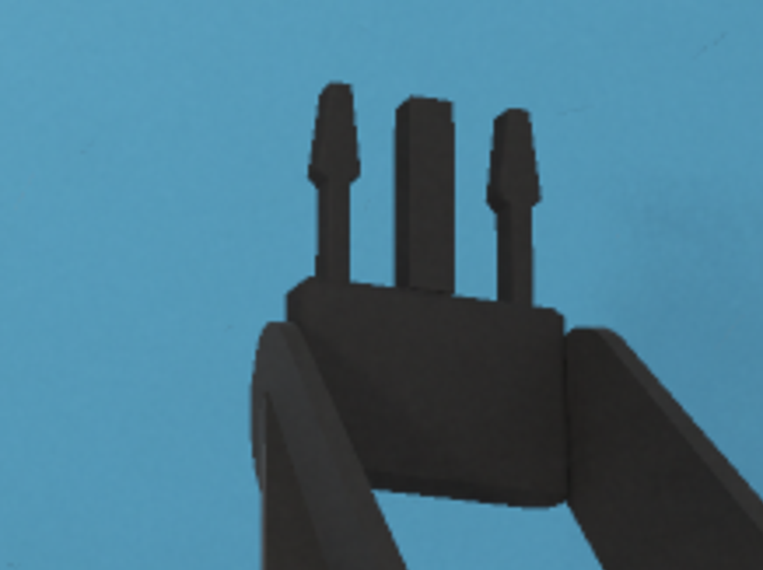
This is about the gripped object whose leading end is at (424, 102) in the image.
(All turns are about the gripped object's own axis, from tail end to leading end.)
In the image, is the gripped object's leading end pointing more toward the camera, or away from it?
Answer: away

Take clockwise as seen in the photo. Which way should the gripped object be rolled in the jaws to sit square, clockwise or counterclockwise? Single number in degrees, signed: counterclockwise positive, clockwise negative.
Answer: 6

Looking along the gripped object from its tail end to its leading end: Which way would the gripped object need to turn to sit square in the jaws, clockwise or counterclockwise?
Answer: counterclockwise

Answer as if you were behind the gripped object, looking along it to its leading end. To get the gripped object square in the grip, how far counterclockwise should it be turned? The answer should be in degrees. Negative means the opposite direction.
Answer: 6

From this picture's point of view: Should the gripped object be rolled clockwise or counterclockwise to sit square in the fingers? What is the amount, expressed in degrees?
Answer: counterclockwise, 6°
